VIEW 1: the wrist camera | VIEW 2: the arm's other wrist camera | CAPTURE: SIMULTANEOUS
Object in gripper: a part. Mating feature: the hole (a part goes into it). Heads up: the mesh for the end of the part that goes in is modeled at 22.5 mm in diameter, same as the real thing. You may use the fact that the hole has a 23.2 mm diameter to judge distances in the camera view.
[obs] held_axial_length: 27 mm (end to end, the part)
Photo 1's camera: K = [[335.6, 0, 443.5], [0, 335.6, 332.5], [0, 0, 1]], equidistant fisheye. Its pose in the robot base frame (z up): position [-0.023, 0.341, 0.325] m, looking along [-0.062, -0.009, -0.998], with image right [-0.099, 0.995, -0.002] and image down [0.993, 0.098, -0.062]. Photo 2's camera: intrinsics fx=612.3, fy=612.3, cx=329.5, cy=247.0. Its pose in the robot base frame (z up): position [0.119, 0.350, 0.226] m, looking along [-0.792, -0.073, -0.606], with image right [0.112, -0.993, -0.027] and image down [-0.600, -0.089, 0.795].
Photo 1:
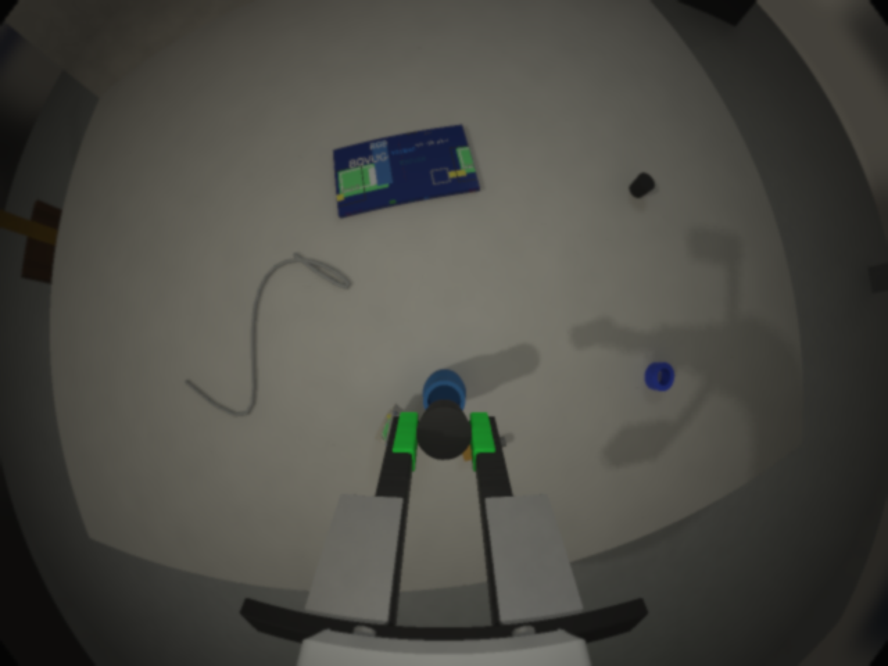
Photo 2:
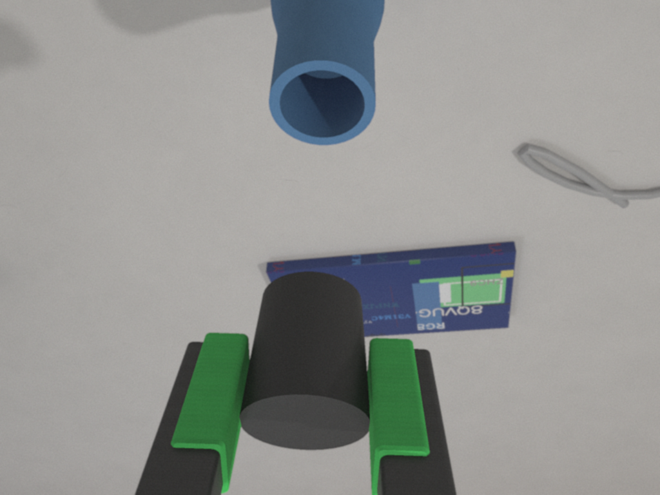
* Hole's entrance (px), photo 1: [444, 401]
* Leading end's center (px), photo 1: [444, 419]
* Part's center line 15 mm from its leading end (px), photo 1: [444, 427]
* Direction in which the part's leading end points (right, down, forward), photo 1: [0.00, 0.02, 1.00]
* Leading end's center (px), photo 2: [312, 301]
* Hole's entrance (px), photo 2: [322, 105]
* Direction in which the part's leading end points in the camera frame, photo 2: [0.03, -0.77, 0.64]
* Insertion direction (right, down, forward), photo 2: [0.03, -0.79, 0.61]
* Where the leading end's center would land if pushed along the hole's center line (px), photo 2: [322, 105]
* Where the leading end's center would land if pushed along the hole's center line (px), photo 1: [444, 401]

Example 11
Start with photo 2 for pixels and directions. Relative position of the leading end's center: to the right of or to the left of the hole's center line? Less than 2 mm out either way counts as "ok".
ok

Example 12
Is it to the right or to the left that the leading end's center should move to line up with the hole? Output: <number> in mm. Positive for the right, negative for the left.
0.0

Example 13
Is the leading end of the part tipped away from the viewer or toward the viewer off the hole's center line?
Away

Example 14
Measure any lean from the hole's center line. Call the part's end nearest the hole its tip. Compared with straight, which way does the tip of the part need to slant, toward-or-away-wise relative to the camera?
Toward the camera

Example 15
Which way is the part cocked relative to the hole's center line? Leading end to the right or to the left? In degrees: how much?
0 degrees

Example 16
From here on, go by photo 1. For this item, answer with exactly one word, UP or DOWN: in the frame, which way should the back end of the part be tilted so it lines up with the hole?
UP
